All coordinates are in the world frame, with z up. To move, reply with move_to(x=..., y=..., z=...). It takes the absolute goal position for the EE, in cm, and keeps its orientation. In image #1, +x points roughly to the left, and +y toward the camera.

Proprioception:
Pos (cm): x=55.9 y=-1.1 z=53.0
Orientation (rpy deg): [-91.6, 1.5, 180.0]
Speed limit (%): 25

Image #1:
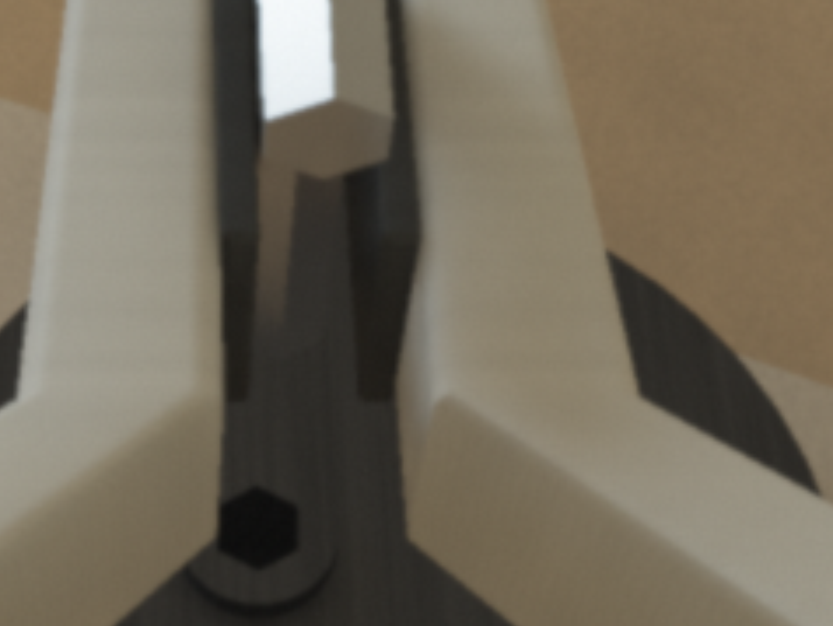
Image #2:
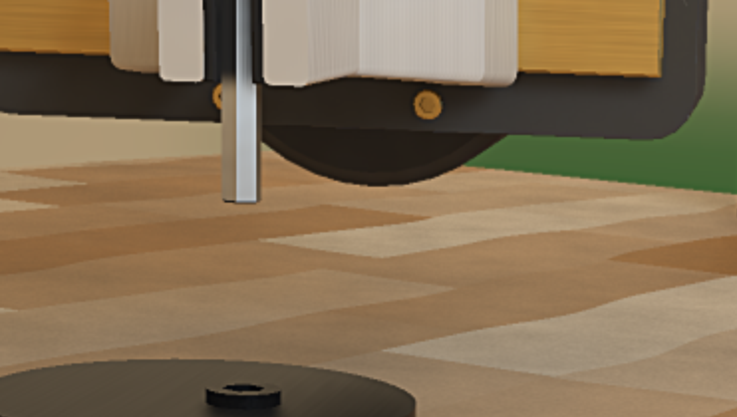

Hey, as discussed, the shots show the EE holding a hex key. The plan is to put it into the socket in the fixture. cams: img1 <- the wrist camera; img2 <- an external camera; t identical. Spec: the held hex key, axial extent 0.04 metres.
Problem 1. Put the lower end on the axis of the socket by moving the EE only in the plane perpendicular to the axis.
move_to(x=56.0, y=-1.1, z=53.0)
